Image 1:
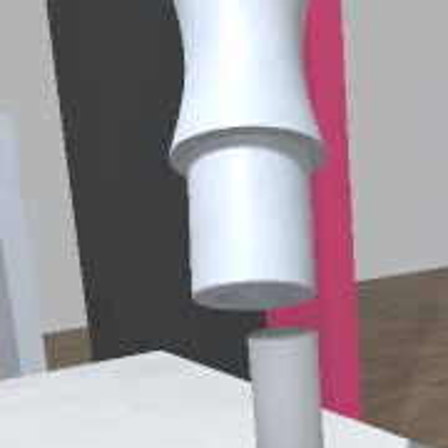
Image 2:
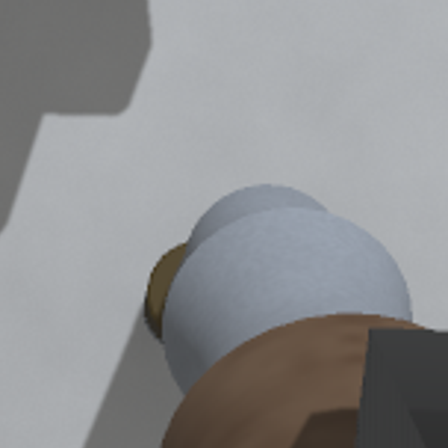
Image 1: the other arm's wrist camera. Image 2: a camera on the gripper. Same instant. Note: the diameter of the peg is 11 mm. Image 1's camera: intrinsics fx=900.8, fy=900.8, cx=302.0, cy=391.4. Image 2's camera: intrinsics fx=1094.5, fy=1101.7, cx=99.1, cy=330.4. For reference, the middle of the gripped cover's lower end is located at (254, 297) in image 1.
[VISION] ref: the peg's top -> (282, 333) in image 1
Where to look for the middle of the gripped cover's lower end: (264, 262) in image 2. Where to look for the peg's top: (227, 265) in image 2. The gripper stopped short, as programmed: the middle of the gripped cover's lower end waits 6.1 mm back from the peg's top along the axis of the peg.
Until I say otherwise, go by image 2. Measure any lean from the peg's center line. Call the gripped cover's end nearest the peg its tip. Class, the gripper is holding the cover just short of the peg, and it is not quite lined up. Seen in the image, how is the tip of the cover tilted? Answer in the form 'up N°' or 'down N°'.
up 22°
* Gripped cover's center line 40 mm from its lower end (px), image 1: (243, 57)
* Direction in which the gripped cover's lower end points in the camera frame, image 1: [0.05, 0.99, -0.12]
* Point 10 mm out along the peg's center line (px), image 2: (234, 258)
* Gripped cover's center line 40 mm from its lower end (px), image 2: (310, 400)
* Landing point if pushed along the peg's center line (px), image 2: (258, 267)
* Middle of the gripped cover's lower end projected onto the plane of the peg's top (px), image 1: (257, 334)
